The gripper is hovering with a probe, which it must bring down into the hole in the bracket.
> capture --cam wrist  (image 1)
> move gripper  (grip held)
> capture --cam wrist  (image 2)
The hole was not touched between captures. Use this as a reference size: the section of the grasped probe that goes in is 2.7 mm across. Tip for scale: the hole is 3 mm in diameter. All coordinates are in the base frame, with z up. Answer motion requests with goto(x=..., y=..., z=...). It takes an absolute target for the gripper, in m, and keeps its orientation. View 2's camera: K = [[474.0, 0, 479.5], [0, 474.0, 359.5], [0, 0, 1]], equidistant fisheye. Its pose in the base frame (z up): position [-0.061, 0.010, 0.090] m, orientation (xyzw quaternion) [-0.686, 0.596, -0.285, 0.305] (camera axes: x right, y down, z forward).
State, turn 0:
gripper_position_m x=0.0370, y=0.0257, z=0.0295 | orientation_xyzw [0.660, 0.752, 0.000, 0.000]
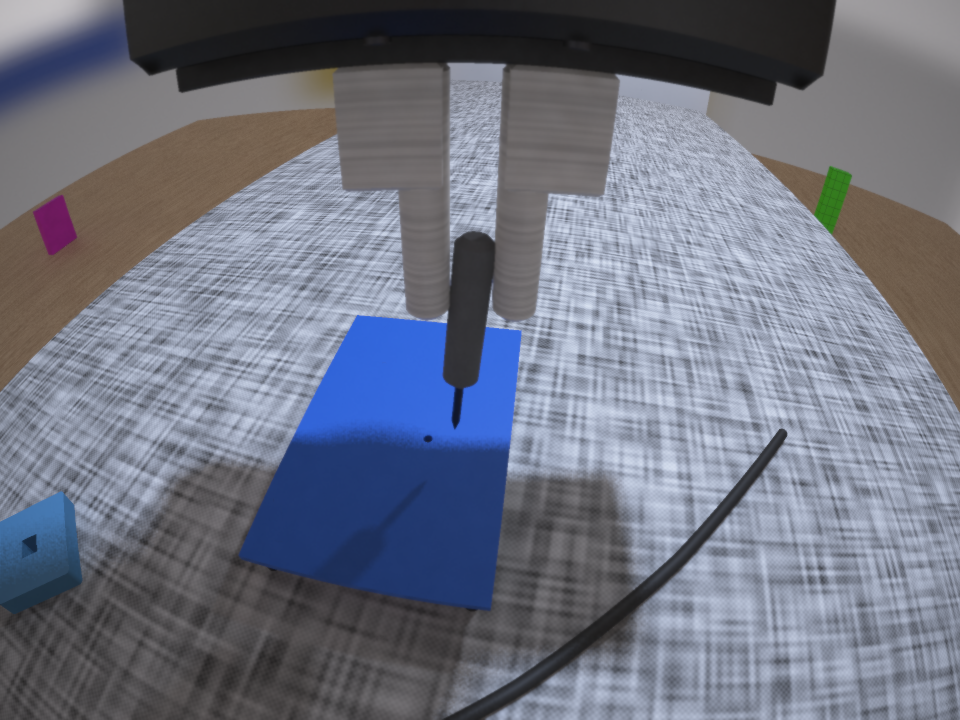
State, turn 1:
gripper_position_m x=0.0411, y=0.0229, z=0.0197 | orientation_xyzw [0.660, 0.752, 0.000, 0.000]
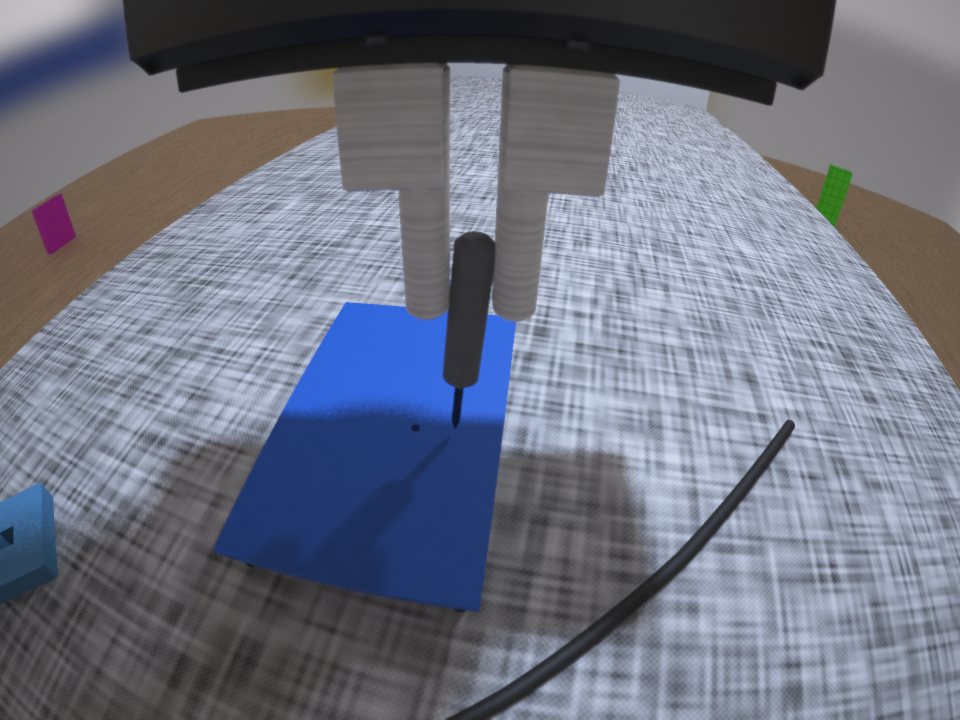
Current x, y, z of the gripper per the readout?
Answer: x=0.0411, y=0.0229, z=0.0197

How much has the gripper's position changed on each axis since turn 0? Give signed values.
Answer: x=0.0041, y=-0.0028, z=-0.0098

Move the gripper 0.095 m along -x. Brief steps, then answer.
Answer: Now at x=0.0411, y=0.0229, z=0.0197
Move by x=-0.0950, y=0.0000, z=0.0000
x: 0.0411 - 0.0950 = -0.0539
y: 0.0229 + 0.0000 = 0.0229
z: 0.0197 + 0.0000 = 0.0197
=> goto(x=-0.0539, y=0.0229, z=0.0197)
